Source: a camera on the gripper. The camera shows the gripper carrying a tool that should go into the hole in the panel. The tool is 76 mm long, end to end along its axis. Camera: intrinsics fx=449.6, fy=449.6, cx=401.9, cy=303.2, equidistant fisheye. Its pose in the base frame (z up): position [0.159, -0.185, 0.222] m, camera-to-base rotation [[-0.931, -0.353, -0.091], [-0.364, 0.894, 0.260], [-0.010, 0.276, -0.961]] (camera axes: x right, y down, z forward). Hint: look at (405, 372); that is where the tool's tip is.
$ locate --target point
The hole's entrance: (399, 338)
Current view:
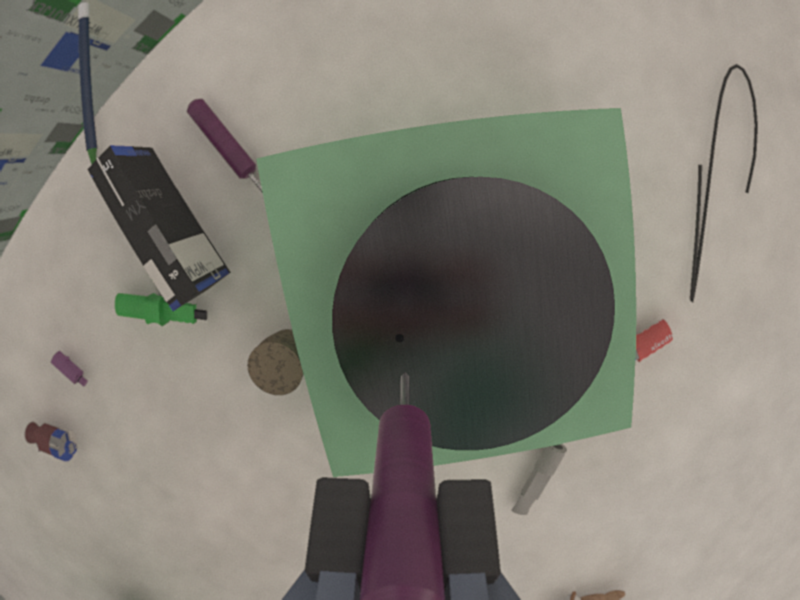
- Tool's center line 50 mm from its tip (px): (403, 493)
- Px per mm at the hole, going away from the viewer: 2.8
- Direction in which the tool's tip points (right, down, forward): [0.01, -0.28, 0.96]
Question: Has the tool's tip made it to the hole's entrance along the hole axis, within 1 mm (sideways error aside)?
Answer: No
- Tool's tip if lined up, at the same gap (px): (397, 375)
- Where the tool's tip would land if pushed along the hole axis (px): (405, 335)
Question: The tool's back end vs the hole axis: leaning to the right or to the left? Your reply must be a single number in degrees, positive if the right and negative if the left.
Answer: 0
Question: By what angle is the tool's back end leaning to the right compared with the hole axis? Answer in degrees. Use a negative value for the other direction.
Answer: 0
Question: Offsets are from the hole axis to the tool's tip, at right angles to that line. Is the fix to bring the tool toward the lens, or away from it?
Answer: Away from the lens, 1.1 mm.
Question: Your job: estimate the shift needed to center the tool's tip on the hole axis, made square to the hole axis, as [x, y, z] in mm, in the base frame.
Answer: [1.5, 1.7, 0.0]
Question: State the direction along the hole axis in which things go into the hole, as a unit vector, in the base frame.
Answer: [0.00, 0.00, -1.00]
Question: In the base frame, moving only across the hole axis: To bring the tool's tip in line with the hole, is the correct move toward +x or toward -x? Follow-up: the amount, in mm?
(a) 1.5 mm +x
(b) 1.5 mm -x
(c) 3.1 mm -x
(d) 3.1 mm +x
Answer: a
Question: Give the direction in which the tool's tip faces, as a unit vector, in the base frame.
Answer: [0.00, 0.00, -1.00]
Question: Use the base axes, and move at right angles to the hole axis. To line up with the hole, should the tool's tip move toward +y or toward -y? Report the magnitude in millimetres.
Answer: +y, 1.7 mm
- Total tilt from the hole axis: 0°
